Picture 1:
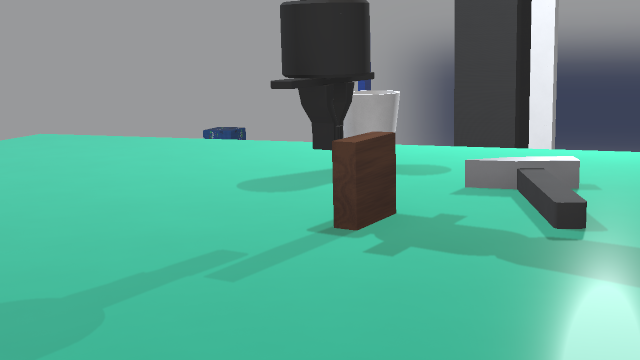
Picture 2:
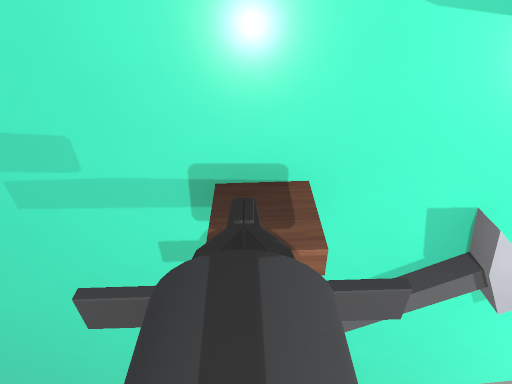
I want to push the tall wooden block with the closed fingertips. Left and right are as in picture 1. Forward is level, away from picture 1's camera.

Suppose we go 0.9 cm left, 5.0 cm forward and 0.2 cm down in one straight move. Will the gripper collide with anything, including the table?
No.
